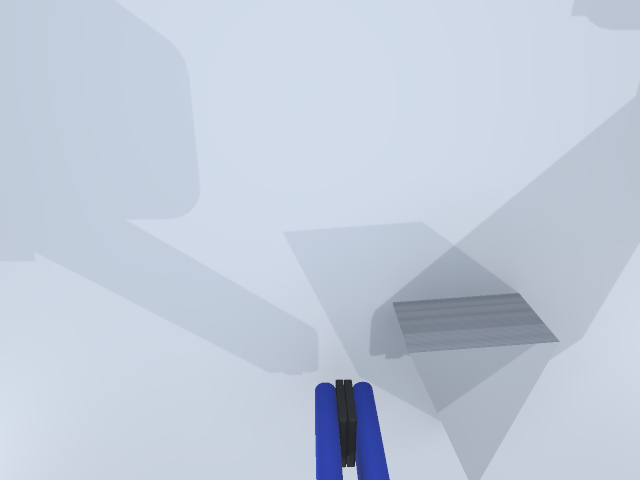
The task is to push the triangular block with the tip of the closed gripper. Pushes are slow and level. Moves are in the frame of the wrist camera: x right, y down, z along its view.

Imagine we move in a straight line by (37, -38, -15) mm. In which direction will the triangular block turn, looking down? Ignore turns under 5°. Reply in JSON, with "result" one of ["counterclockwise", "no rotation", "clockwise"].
{"result": "clockwise"}
